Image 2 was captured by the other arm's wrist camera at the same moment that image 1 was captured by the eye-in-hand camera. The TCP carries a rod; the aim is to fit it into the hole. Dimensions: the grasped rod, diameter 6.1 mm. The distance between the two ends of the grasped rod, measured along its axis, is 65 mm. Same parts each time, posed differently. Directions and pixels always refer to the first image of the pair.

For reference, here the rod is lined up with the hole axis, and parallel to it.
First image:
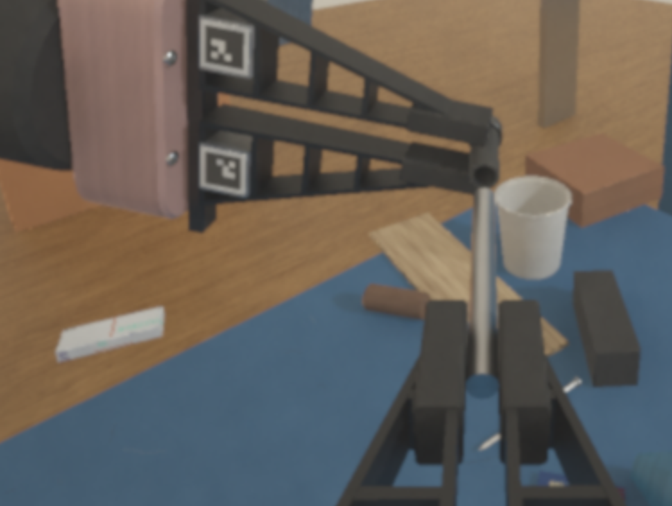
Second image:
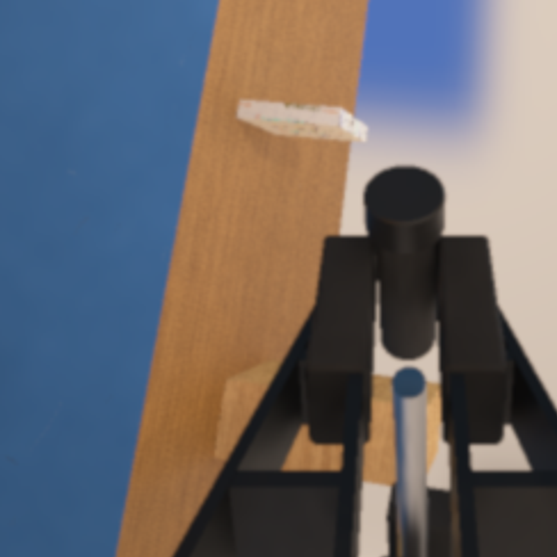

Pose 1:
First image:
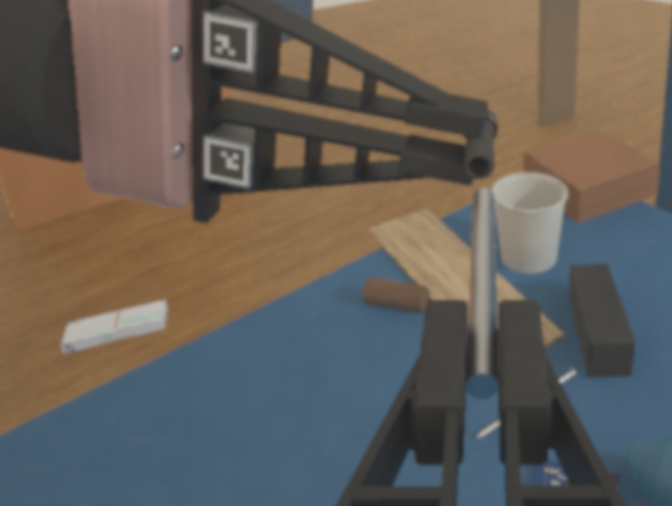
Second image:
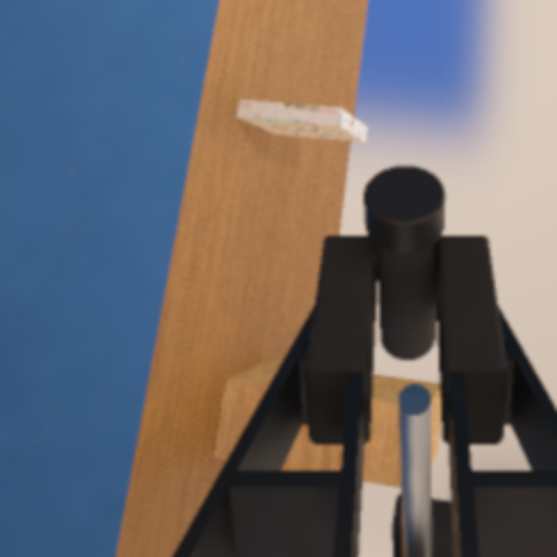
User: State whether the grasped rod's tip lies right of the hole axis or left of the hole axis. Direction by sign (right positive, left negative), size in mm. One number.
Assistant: 2

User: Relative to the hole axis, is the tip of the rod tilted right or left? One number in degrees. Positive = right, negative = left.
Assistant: 0

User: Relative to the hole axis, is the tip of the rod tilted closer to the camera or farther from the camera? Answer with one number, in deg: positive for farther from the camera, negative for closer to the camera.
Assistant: 0

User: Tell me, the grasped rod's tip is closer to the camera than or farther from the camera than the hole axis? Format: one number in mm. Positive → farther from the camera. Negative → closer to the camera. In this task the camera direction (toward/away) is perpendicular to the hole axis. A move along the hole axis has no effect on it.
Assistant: -1

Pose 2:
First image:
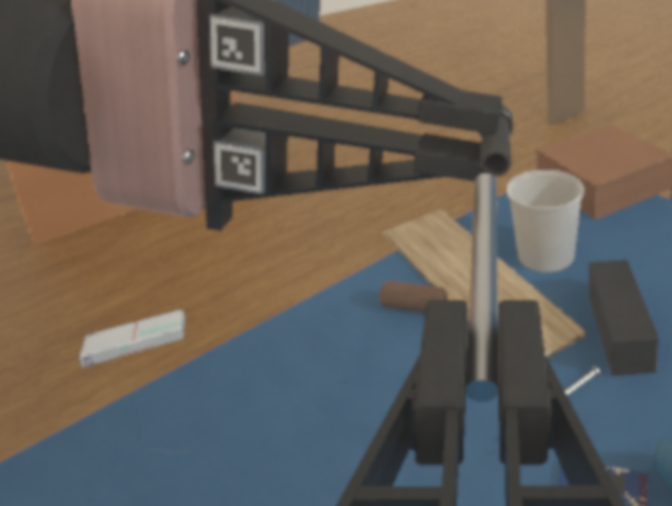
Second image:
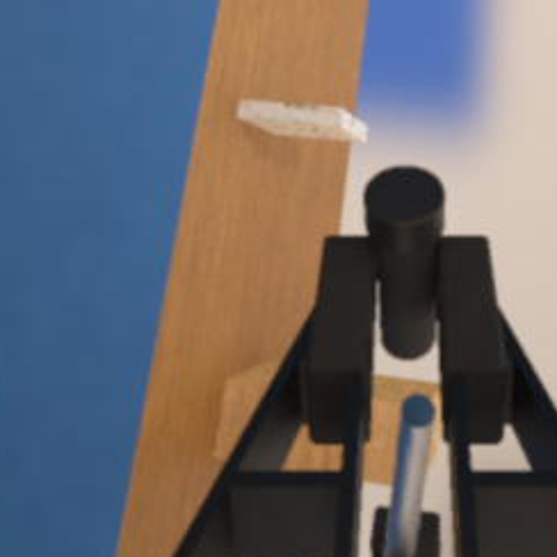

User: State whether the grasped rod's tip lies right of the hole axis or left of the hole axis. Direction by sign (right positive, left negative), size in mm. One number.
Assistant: -3

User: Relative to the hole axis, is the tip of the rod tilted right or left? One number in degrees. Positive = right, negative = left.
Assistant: 1

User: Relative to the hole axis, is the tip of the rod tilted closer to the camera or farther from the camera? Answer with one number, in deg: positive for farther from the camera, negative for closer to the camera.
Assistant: -5

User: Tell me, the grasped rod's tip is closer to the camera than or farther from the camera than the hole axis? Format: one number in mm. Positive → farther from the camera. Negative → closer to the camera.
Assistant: -2

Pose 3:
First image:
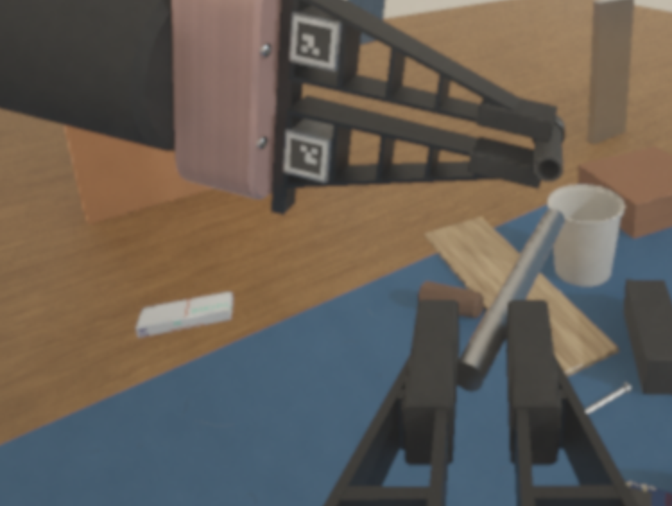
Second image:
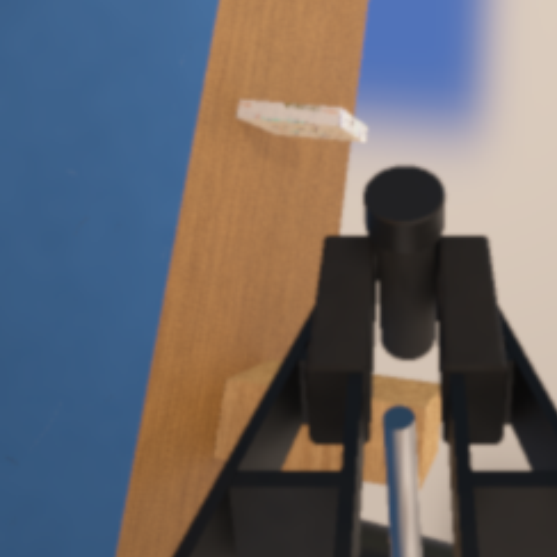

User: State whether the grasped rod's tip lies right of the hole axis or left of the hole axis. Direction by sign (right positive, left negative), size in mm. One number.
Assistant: 1

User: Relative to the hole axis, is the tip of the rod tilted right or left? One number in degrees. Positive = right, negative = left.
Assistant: 15

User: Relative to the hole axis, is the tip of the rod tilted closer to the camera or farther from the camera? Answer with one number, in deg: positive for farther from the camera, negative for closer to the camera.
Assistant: 5

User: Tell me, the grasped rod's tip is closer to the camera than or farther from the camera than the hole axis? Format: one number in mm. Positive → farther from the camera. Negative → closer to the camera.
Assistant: 2
